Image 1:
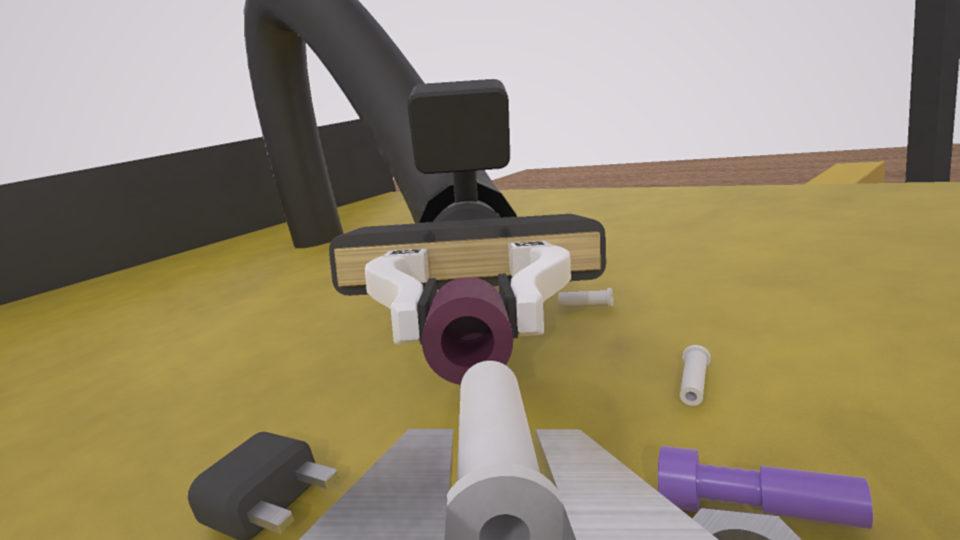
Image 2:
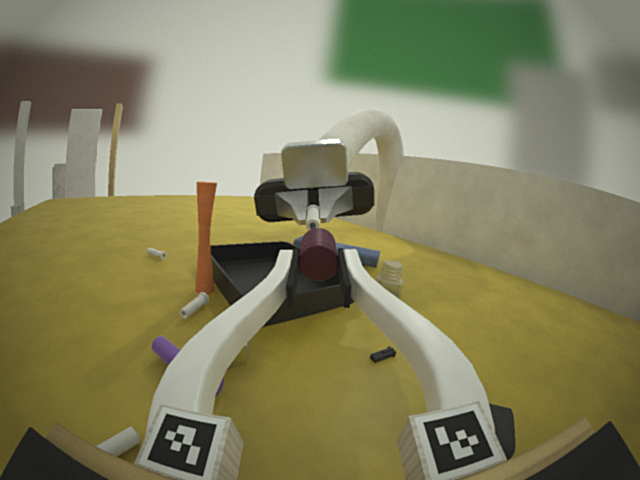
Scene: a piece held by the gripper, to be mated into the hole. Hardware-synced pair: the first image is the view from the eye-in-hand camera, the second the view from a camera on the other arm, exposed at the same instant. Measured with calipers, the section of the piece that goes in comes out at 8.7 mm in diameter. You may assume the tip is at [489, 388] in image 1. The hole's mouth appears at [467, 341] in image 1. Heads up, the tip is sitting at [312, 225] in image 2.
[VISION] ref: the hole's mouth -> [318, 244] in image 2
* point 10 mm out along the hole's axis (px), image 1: [467, 358]
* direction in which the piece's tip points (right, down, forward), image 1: [-0.02, -0.16, 0.99]
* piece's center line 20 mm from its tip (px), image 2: [313, 217]
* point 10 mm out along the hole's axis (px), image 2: [318, 237]
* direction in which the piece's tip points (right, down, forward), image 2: [0.01, 0.36, -0.93]
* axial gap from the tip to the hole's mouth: 28.1 mm
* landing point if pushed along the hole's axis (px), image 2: [311, 242]
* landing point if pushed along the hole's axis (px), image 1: [484, 335]

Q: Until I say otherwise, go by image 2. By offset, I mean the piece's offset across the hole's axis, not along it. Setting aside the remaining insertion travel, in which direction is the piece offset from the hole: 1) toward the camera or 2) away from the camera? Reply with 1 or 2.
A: 1

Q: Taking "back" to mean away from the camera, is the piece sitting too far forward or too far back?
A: too far forward

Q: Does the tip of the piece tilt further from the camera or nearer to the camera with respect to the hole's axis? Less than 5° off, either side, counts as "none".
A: none

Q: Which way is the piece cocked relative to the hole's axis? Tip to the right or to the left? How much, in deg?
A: 0°

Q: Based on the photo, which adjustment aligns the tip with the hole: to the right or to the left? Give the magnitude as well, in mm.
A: right, 3.5 mm

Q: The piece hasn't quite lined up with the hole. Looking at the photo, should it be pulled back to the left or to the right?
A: It should be pulled back to the right.
